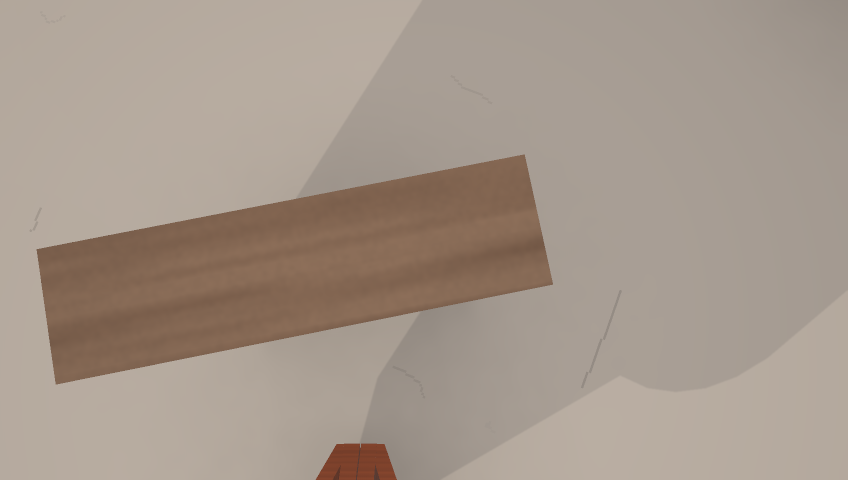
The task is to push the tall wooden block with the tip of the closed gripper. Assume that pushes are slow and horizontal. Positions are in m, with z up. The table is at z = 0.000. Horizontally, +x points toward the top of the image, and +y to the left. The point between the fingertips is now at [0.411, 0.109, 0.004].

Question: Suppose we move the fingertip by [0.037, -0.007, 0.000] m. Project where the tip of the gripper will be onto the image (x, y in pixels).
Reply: [400, 282]

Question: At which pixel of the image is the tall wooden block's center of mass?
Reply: [341, 279]

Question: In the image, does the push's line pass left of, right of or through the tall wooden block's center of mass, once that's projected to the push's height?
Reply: Right of it

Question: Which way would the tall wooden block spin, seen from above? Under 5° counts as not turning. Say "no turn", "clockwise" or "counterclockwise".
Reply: counterclockwise
